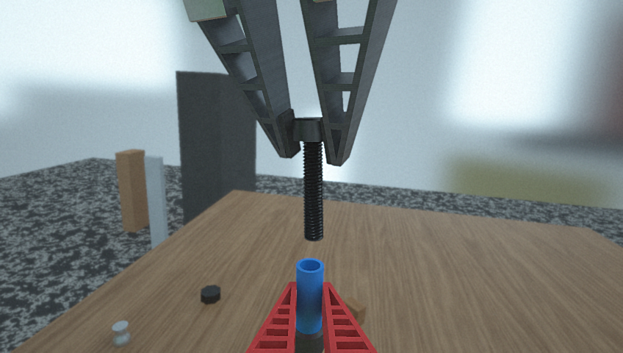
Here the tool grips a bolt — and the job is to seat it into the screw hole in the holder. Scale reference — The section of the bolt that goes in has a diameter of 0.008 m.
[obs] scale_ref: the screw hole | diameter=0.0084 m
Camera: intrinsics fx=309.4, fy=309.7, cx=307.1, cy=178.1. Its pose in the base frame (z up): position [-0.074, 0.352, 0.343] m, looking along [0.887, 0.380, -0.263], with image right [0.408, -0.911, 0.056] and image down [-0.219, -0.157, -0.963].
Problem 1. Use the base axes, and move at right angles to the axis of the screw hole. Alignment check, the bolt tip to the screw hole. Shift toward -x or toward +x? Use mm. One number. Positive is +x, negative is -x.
-2
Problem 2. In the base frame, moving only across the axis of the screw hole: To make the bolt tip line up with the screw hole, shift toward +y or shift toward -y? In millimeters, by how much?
0 mm
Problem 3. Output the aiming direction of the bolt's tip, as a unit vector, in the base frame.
[0.00, -0.08, -1.00]
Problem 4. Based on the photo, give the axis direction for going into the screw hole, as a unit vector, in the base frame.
[0.01, -0.03, -1.00]
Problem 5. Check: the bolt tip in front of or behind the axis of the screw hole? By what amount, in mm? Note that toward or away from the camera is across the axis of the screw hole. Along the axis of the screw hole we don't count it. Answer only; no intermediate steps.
behind, 2 mm
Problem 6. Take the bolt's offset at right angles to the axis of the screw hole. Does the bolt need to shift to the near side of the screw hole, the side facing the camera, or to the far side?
near
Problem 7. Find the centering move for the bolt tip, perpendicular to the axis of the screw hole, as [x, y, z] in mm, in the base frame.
[-2.2, 0.4, 0.0]
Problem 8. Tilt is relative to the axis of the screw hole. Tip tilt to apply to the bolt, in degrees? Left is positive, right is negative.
+2°
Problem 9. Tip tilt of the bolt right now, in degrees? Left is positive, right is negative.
-2°
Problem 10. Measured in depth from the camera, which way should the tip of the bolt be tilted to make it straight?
Away from the camera
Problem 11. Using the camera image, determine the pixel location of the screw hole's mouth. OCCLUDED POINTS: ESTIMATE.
(310, 265)
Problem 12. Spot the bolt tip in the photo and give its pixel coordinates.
(313, 237)
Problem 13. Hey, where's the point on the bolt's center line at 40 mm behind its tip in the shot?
(312, 136)
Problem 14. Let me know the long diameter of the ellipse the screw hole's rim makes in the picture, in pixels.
21 px
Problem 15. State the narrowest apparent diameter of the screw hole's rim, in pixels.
11 px
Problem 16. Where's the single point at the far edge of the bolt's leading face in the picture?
(313, 233)
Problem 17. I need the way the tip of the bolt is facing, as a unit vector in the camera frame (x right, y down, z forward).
[0.01, 0.97, 0.23]
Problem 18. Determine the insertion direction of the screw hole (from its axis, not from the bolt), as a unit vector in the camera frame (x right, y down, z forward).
[-0.02, 0.97, 0.26]
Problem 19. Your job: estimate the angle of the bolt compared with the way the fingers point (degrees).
20°
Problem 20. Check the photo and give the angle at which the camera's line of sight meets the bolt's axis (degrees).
66°
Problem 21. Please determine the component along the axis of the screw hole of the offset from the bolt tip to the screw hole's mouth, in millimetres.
11 mm
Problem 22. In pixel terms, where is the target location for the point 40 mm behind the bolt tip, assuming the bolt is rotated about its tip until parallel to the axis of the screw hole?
(316, 136)
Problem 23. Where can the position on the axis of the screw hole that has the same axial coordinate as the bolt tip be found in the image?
(310, 239)
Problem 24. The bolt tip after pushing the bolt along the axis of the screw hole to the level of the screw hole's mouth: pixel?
(313, 262)
